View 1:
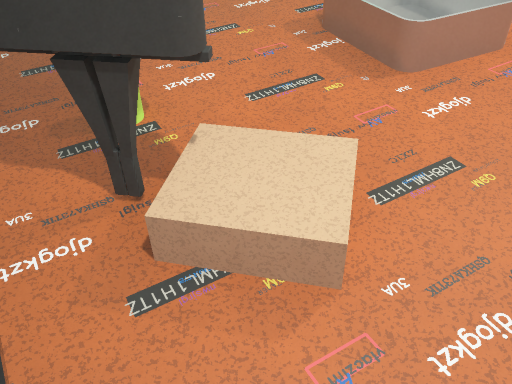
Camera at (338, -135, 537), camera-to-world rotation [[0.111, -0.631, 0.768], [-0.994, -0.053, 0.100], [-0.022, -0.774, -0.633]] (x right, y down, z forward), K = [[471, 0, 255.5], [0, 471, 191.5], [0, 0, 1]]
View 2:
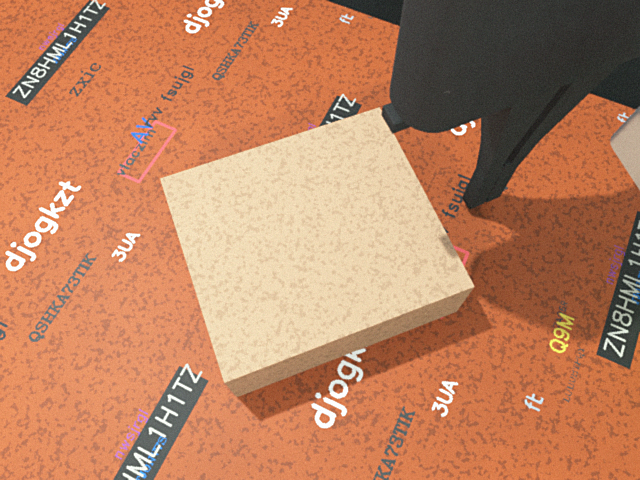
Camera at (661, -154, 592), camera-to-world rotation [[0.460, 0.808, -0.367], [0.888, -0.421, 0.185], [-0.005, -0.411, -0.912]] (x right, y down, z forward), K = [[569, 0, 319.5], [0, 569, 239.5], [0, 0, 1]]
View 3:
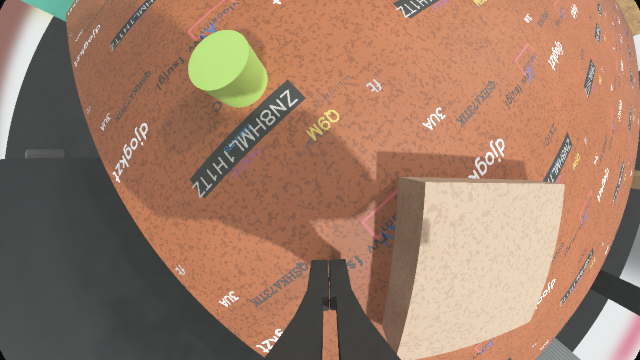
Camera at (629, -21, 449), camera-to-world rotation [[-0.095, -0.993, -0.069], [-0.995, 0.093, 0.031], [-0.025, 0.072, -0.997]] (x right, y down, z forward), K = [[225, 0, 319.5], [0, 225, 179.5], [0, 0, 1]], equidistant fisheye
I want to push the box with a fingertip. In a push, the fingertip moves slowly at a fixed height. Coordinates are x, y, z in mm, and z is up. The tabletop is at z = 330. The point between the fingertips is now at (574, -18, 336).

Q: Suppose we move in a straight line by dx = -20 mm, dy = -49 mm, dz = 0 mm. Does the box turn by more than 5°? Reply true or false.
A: true

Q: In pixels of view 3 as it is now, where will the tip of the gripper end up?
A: (412, 284)

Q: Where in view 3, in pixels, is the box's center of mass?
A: (483, 264)

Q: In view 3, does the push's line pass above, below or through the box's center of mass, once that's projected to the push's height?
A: Below it
